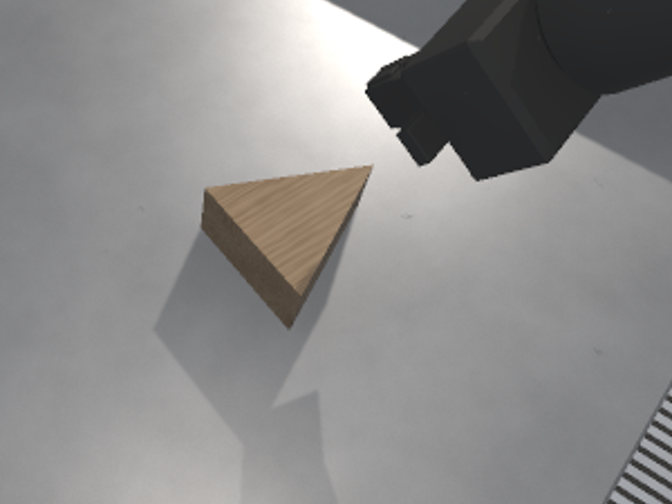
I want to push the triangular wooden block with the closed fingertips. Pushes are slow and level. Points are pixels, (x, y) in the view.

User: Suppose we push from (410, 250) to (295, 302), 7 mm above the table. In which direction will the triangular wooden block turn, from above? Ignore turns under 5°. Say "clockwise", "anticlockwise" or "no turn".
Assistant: clockwise
